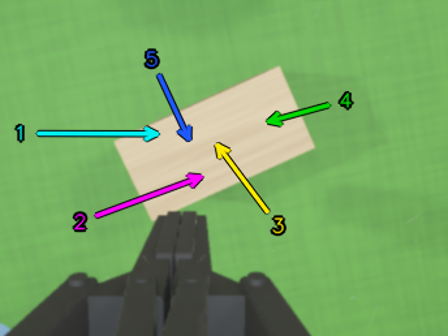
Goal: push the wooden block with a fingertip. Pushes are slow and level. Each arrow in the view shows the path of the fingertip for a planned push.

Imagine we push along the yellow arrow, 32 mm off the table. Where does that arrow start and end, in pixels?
From [267, 211] to [217, 145]

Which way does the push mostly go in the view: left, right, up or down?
up

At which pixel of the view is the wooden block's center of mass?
[214, 138]

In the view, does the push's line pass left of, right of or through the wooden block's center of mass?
Through it

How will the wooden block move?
It slides along with almost no turn.
